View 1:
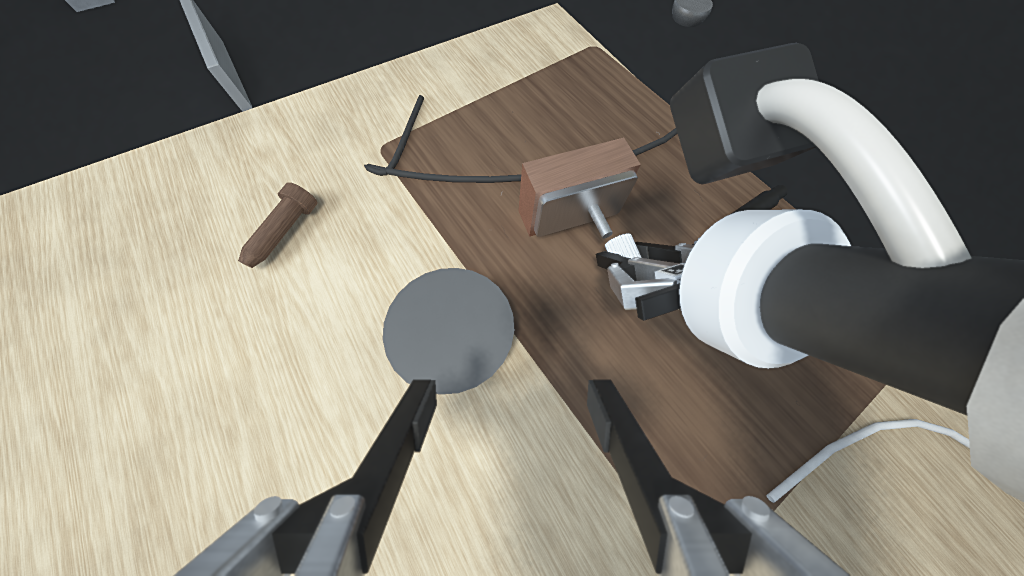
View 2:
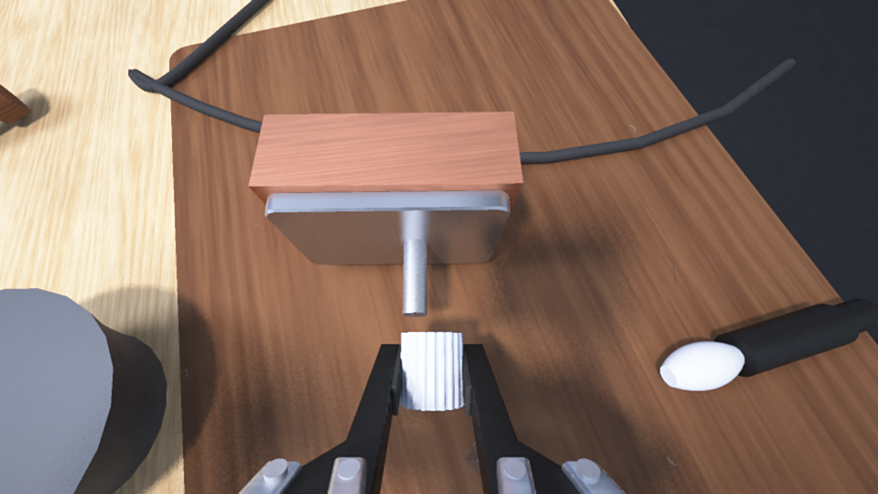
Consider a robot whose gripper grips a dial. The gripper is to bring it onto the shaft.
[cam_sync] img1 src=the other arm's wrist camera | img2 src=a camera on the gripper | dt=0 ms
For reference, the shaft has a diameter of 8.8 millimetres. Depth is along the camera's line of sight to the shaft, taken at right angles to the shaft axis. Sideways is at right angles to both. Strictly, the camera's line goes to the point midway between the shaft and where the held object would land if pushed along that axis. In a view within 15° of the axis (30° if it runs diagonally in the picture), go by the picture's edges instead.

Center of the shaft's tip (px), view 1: (607, 235)
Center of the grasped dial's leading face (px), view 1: (617, 240)
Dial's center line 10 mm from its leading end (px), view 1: (622, 251)
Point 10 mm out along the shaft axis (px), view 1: (612, 245)
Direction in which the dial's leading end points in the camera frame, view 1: [-0.31, -0.92, 0.24]
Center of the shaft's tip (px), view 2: (414, 314)
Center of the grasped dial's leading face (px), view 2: (432, 333)
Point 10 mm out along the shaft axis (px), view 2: (414, 343)
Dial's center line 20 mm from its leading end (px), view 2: (432, 394)
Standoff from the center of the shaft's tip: 6.5 mm
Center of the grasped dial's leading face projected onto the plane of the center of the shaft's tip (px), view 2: (431, 314)
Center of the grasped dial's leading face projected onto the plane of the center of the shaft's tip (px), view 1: (614, 233)
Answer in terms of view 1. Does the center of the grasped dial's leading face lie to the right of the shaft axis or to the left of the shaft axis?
Right
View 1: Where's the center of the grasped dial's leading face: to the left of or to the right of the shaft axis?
Right
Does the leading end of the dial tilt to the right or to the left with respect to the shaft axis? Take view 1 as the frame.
Right
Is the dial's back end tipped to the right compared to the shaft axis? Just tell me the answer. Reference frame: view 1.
No
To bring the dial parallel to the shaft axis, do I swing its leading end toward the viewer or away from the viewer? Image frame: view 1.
Away
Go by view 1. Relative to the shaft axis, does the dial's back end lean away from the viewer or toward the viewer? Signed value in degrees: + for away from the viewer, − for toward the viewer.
+6
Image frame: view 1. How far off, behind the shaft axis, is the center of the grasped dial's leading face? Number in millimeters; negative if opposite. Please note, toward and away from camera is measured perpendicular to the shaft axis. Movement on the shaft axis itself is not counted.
+3.1
